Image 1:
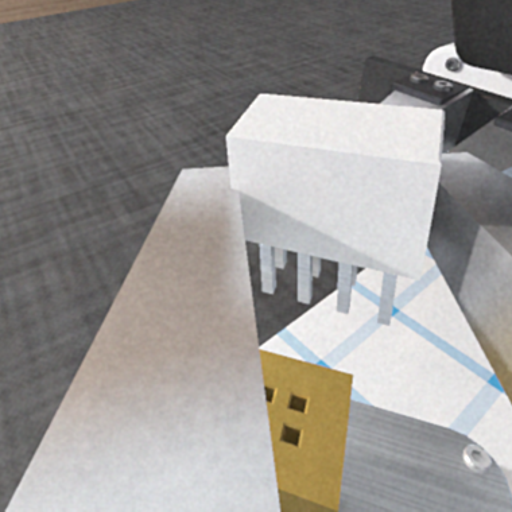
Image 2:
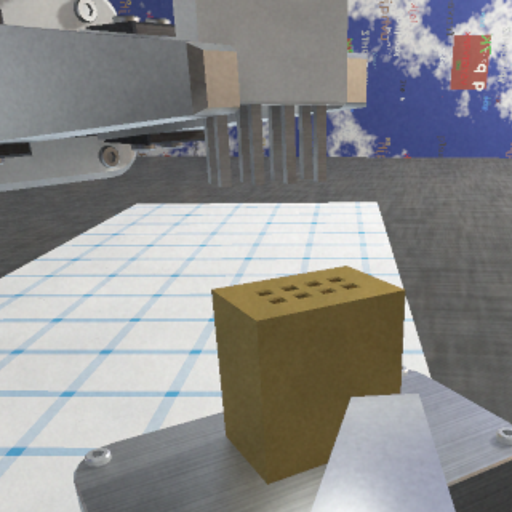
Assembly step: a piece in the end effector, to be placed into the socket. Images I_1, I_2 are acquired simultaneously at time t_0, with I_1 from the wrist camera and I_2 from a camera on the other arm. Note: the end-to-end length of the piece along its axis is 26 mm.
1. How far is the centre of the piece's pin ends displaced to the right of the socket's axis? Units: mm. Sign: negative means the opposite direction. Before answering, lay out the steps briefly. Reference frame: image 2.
Tip at [268, 182], socket at [307, 289]
Gap along the axis ≈ 20.6 mm
Pushed straight in, it lands at [274, 309]
Its miss has a component of 33.8 px to the left
Scale that way ≈ 5.66 px/mm
Offset = 33.8 / 5.66 = 6.0 mm
=> -6.0
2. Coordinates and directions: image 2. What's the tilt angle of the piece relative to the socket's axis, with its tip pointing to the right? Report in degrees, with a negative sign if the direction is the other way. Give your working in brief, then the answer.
Tip at [268, 182]
20 mm back along its center line: [261, 32]
If it were straight, that would be at [260, 32]
The difference has a component of 1.0 px to the right
At about 7.22 px/mm, that's 1.0 / 7.22 = 0.1 mm
Its tail end leans asin(0.1 / 20) = 0° that way
=> 0
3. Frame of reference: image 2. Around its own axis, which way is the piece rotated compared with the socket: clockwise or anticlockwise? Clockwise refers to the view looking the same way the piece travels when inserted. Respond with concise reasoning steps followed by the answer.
Across its tip, its midline runs from [214, 185] to [317, 179]
Matched to the socket, that would run from [216, 185] to [315, 179]
So it's rolled about 4° clockwise
=> clockwise
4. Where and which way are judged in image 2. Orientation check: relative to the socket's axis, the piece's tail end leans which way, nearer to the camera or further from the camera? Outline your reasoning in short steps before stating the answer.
If it were straight, the piece would be seen about 82° from end-on
It's seen about 85° from end-on
Its tail end leans 85 - 82 = 3° further from the camera, so its tip points nearer to the camera
=> further
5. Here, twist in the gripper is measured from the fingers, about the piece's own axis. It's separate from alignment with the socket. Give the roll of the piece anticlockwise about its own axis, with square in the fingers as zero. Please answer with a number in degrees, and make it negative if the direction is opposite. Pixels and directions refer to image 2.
-25
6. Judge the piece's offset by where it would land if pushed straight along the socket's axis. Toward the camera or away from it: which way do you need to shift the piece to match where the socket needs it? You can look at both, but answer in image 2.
Away
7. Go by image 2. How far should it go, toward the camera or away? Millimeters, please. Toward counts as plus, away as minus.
-10.8 mm
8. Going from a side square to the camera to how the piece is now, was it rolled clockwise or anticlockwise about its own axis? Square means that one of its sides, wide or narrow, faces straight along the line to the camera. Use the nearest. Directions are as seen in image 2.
anticlockwise
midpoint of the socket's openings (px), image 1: [246, 402]
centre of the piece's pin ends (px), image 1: [327, 289]
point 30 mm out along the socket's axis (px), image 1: [240, 256]
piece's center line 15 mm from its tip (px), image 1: [331, 203]
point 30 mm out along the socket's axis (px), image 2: [303, 112]
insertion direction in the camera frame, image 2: [0.01, 0.90, 0.43]
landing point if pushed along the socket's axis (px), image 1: [320, 382]
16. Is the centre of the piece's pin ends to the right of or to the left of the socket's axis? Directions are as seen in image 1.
right
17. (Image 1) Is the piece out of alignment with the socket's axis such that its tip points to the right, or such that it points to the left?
right
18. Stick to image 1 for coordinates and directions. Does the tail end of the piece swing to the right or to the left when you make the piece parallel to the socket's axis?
right
